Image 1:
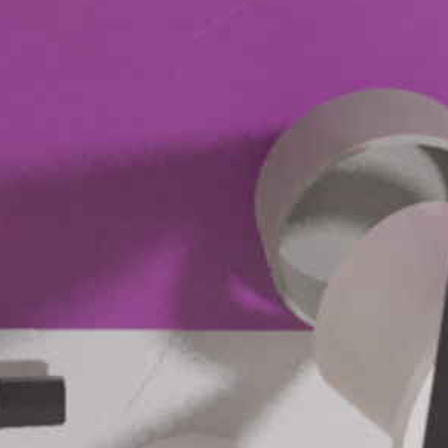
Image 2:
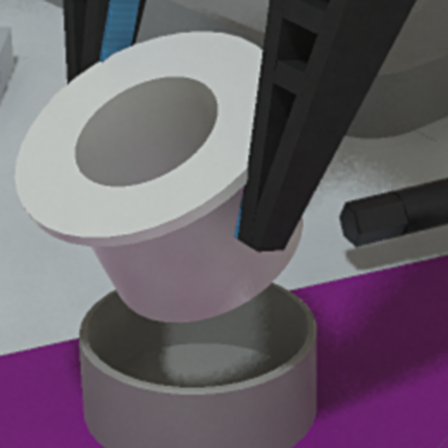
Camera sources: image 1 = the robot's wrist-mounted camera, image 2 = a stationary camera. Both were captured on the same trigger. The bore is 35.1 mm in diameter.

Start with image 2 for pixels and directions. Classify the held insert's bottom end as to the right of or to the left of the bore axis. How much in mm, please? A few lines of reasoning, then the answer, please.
Leading end at (207, 245), bore at (197, 327)
Gap along the axis ≈ 14.1 mm
Pushed straight in, it lands at (209, 323)
Its miss has a component of 12.2 px to the right
Scale that way ≈ 6.32 px/mm
Offset = 12.2 / 6.32 = 1.9 mm
=> 1.9 mm right

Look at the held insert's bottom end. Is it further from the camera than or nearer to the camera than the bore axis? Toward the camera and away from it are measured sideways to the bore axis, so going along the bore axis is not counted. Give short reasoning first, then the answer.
Image 2: leading end at (207, 245), bore at (197, 327)
Image 1: leading end at (403, 302), bore at (393, 245)
Let g be the gap along the axis, d the offset away from image 2's camera, and s the offset to the right in image 2
s ≈ 1.9 mm
In image 2 it looks 12.6 mm out along the axis: 0.85 g + 0.52 d = 12.6
In image 1 it looks -2.1 mm across the axis (right is positive): -0.79 d - 0.61 s = -2.1
Solving: g = 14.1 mm, d = 1.2 mm
=> further

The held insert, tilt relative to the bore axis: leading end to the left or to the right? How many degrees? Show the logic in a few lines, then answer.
Leading end at (207, 245)
20 mm back along its center line: (159, 155)
If it were straight, that would be at (203, 128)
The difference has a component of 45.3 px to the left
At about 6.7 px/mm, that's 45.3 / 6.7 = 6.8 mm
Its rear end leans asin(6.8 / 20) = 20° that way, so its leading end points to the right
=> 20 degrees right

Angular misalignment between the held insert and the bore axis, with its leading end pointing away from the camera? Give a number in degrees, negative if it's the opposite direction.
+15
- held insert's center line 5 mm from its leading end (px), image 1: (426, 319)
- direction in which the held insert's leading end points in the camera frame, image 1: [-0.64, -0.43, 0.63]
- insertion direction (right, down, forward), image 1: [-0.26, -0.56, 0.79]
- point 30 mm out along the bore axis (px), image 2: (191, 157)
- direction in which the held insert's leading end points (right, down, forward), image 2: [0.40, 0.66, 0.64]
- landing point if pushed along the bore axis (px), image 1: (379, 246)
